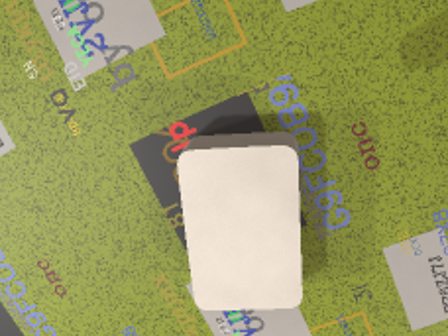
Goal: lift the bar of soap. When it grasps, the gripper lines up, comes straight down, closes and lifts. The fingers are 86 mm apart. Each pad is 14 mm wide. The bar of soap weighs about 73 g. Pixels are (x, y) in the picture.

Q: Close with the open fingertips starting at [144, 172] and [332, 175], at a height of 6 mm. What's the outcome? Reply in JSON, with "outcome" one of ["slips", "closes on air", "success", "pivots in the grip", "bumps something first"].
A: {"outcome": "success"}
